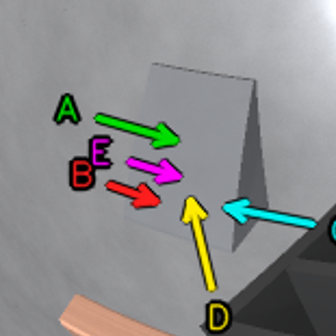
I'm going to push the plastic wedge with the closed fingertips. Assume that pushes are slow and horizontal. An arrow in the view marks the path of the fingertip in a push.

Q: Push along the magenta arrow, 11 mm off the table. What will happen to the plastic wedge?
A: It slides, and turns counterclockwise by about 25° (seen from above).
